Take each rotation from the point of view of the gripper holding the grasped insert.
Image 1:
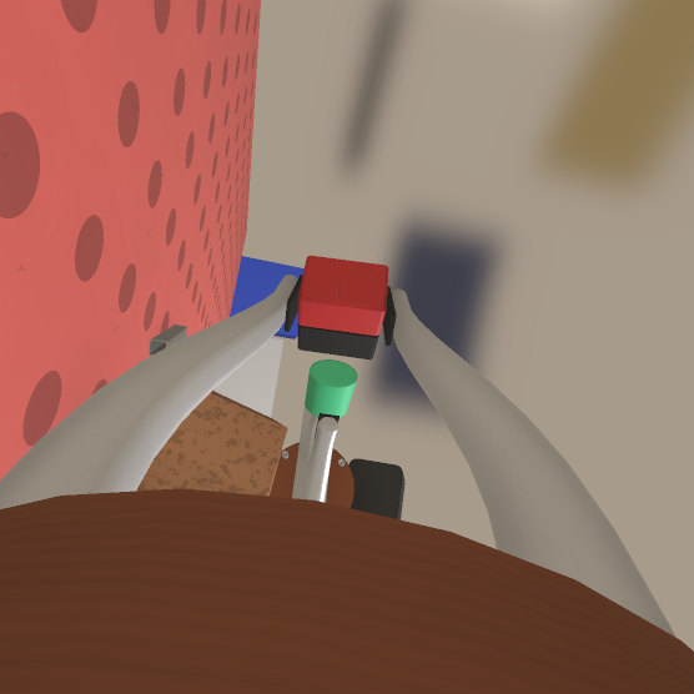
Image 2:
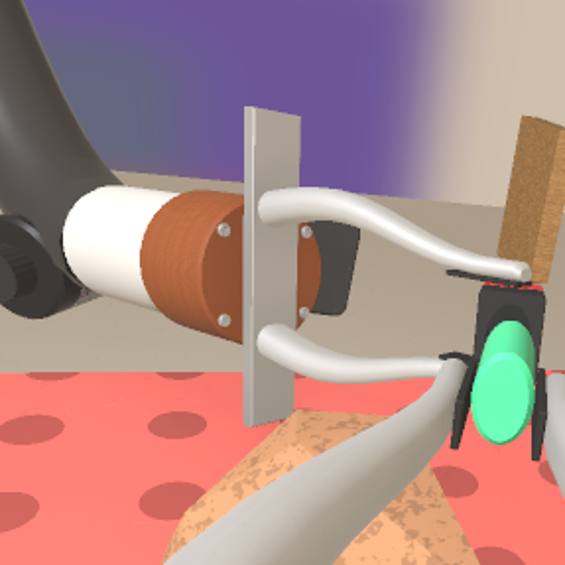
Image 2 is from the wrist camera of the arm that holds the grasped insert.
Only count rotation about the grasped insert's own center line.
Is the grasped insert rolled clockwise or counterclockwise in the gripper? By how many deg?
counterclockwise, 1.9°
